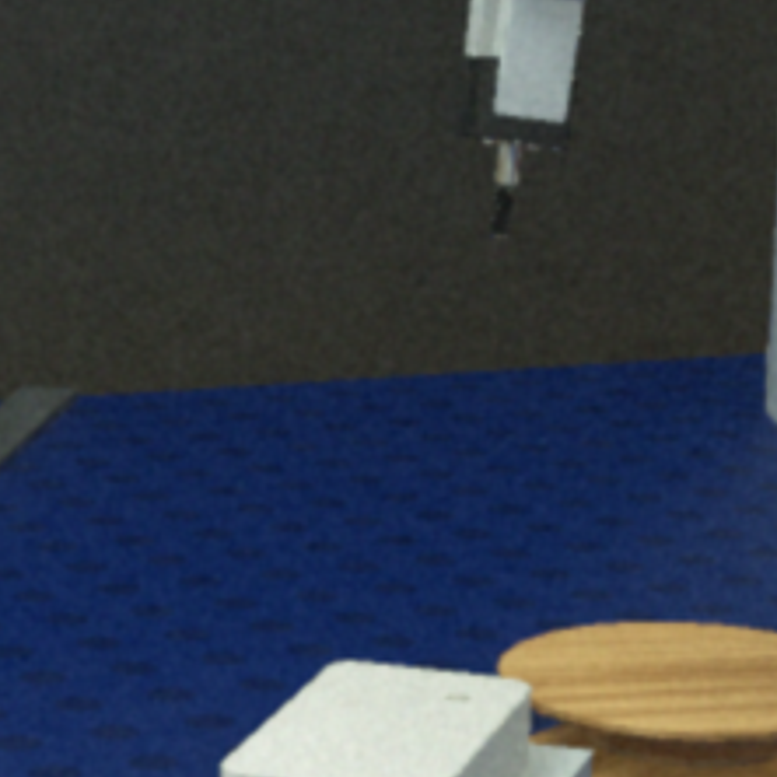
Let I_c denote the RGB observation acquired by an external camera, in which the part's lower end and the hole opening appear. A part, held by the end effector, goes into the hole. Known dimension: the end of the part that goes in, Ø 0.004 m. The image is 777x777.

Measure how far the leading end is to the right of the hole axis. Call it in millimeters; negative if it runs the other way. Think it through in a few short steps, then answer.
Leading end at (498, 236), hole at (458, 698)
Gap along the axis ≈ 86.0 mm
Pushed straight in, it lands at (479, 703)
Its miss has a component of 21.3 px to the right
Scale that way ≈ 5.46 px/mm
Offset = 21.3 / 5.46 = 3.9 mm
Answer: 3.9
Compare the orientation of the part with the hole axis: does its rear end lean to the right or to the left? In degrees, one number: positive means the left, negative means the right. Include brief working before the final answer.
Leading end at (498, 236)
10 mm back along its center line: (506, 179)
If it were straight, that would be at (501, 179)
The difference has a component of 5.3 px to the right
At about 5.7 px/mm, that's 5.3 / 5.7 = 0.9 mm
Its rear end leans asin(0.9 / 10) = 5° that way, so its leading end points to the left
Answer: -5
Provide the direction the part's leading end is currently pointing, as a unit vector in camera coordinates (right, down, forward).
[-0.13, 0.98, 0.13]
